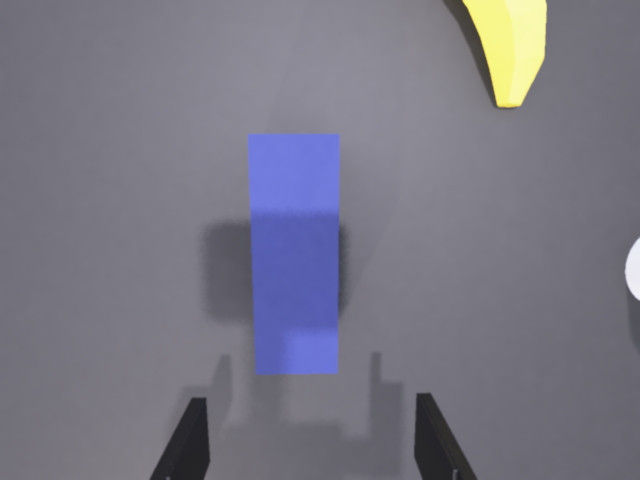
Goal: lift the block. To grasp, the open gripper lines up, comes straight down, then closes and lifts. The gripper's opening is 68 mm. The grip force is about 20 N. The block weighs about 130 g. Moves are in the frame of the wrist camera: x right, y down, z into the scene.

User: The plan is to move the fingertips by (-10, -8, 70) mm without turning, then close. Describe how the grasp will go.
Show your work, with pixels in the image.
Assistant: Open fingertips: (228, 345) and (361, 343)
Their height above the table: 11 mm
Way in: clear.
The fingers overlap it by 29 mm from their tips.
Width at the pads: 35 mm
Once gripped, the pads press on it head-on.
Weight: about 130 g
Center of mass: (296, 250), 48 mm horizontally from the middle of where it's gripped
The pads can hold that.
Answer: It's held firmly, and lifts cleanly.
